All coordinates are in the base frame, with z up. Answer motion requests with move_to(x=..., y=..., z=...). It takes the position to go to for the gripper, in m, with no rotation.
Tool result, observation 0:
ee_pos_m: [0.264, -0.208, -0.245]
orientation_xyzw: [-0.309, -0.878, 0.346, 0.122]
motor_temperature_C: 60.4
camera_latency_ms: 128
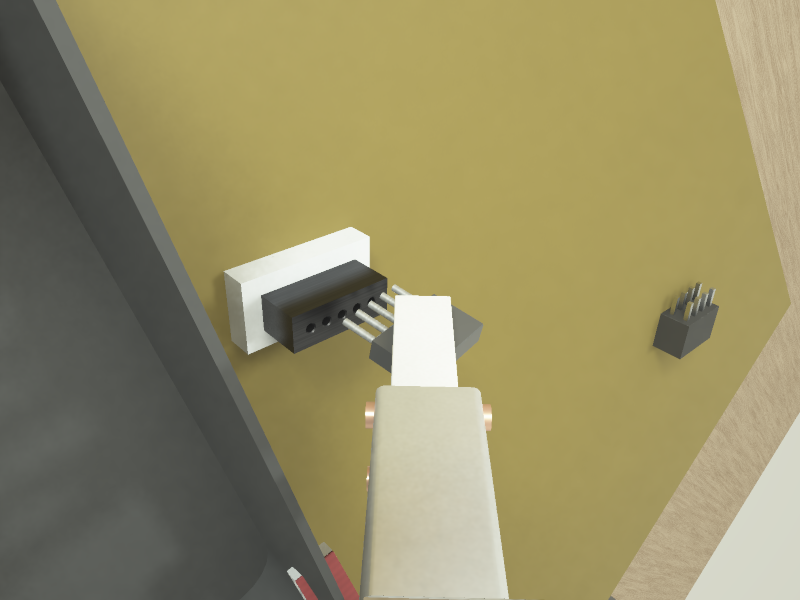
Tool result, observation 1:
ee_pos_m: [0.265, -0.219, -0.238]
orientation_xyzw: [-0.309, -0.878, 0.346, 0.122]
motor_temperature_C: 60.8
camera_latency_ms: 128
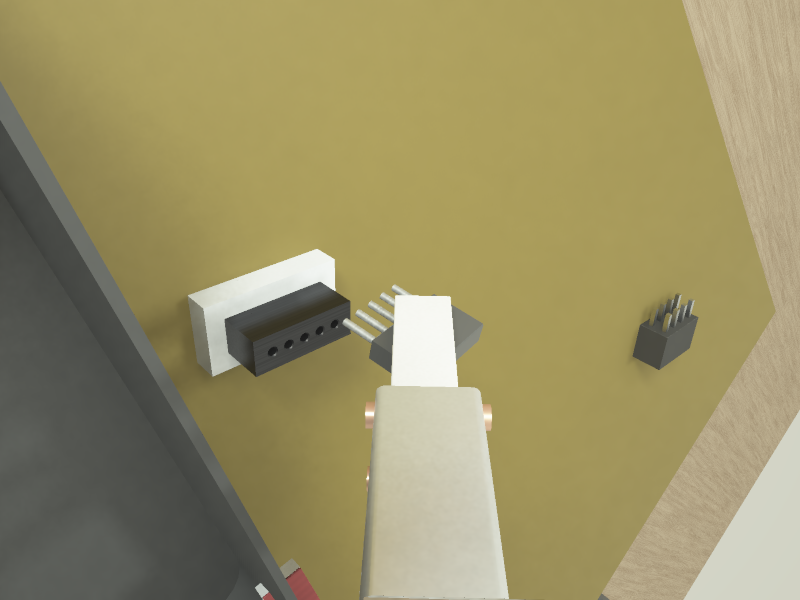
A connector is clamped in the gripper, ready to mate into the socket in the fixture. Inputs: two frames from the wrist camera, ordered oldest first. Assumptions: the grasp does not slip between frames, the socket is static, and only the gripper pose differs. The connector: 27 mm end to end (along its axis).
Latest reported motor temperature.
60.8 C

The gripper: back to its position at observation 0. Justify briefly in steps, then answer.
Now at [0.265, -0.219, -0.238]
Move by [-0.001, 0.011, -0.007]
x: 0.265 - 0.001 = 0.264
y: -0.219 + 0.011 = -0.208
z: -0.238 - 0.007 = -0.245
Answer: move_to(x=0.264, y=-0.208, z=-0.245)
